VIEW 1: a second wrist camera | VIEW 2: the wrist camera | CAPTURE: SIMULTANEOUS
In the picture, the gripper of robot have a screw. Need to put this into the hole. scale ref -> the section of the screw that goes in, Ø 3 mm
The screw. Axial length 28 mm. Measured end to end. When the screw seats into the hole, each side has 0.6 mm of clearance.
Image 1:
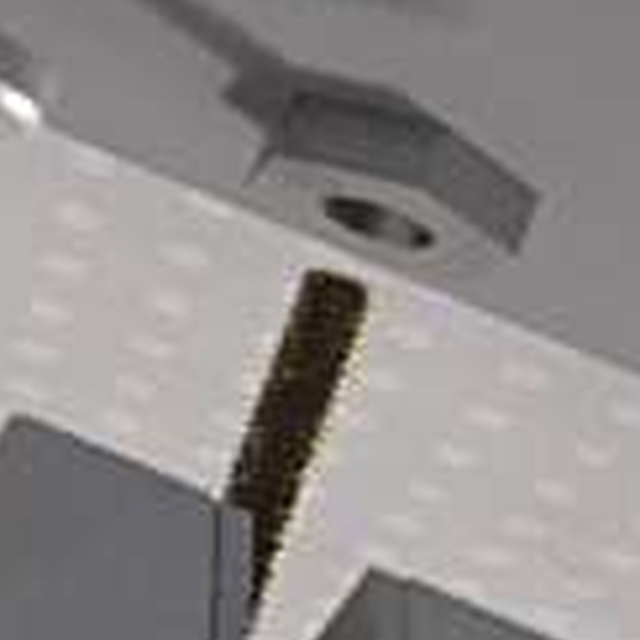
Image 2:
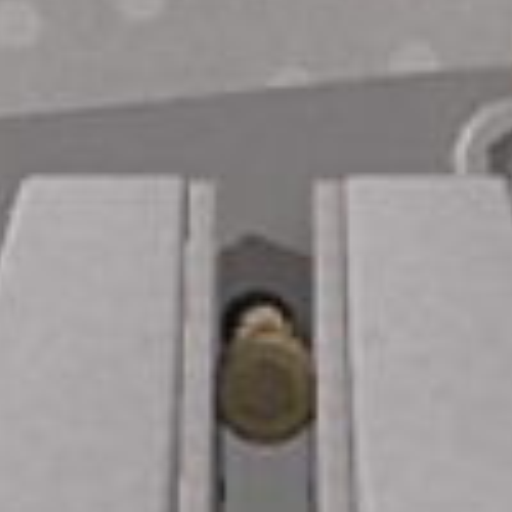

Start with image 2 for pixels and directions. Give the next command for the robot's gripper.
It's lined up and straight, so guide it straight in.
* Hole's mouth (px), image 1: [377, 223]
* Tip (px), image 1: [342, 283]
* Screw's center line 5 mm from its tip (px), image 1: [292, 414]
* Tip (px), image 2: [266, 334]
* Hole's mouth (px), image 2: [257, 328]
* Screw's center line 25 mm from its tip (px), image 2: [266, 383]
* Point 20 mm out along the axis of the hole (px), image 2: [255, 364]
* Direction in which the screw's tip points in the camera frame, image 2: [0.00, -0.01, 1.00]
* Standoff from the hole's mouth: 3 mm
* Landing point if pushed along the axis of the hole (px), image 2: [266, 330]
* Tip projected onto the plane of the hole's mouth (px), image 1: [367, 217]
